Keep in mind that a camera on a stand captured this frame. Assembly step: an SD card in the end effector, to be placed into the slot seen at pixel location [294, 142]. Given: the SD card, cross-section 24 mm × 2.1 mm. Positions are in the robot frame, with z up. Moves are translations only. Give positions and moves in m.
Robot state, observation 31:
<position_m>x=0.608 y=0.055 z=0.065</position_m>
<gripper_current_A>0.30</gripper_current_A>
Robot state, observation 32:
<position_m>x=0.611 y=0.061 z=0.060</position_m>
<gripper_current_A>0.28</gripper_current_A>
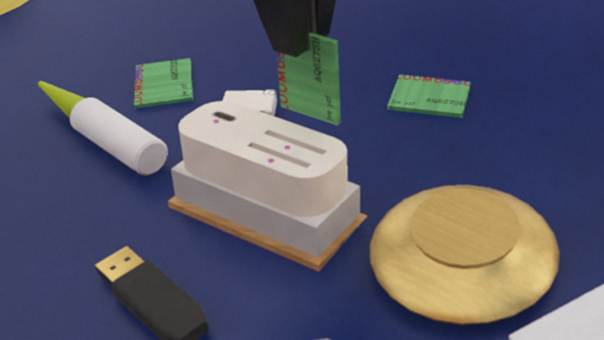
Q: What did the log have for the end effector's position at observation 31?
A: x=0.608 y=0.055 z=0.065
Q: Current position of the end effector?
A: x=0.611 y=0.061 z=0.060
